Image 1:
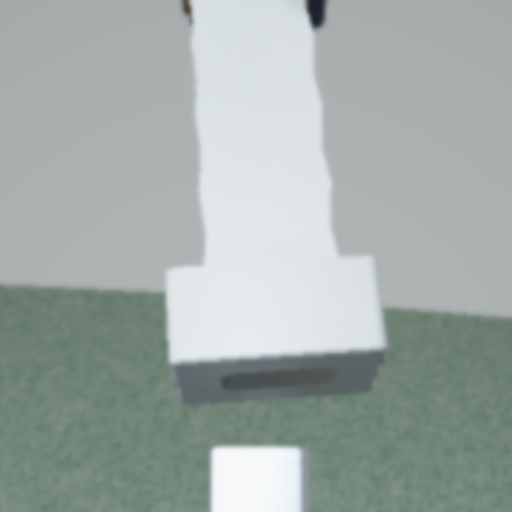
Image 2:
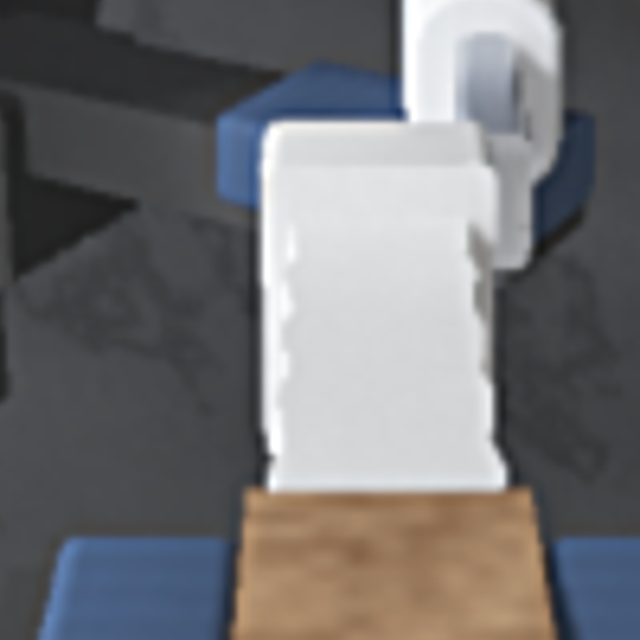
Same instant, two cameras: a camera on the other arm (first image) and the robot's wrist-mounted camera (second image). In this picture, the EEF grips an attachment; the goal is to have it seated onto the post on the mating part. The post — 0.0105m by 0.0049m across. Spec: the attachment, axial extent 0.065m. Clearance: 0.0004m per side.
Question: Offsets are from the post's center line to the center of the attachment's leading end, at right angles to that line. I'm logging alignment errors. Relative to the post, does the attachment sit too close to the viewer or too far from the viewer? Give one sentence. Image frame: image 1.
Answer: It sits too close to the viewer.
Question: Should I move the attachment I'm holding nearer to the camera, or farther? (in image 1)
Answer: I should move it farther.
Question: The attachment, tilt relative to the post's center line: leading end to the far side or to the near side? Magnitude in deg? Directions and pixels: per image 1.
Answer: 1° to the near side
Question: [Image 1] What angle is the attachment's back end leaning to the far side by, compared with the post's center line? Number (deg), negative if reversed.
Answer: 1
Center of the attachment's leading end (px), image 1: (278, 379)
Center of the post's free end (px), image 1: (258, 454)
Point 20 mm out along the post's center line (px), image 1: (258, 277)
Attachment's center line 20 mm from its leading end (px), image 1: (263, 199)
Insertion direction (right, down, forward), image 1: [0.00, 0.98, -0.21]
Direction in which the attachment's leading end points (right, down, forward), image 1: [0.07, 0.97, -0.23]
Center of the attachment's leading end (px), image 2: (377, 262)
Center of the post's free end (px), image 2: (495, 202)
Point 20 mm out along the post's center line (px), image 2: (509, 329)
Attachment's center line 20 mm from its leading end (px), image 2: (381, 380)
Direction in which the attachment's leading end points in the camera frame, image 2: [-0.01, -0.25, 0.97]
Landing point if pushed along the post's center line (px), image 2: (377, 228)
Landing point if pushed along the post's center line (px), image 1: (278, 436)
